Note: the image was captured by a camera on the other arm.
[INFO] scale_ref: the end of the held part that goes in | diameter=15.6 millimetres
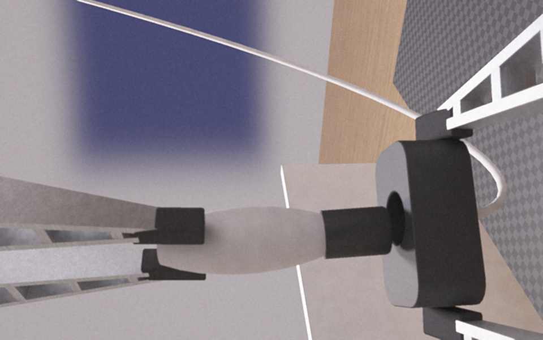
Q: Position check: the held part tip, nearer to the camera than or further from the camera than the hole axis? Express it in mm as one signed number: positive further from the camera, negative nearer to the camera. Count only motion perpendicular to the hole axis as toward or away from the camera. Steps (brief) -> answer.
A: Leading end at (386, 230), hole at (394, 218)
Gap along the axis ≈ 3.5 mm
Pushed straight in, it lands at (396, 229)
Its miss has a component of 1.2 px nearer to the camera
Scale that way ≈ 1.08 px/mm
Offset = 1.2 / 1.08 = 1.1 mm
=> -1.1
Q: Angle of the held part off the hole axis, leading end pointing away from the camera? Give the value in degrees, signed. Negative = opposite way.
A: -5
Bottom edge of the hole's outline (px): (396, 245)
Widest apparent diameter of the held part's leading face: 46 px
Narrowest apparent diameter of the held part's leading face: 11 px
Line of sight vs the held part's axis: 77°
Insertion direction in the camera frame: [0.99, -0.02, 0.11]
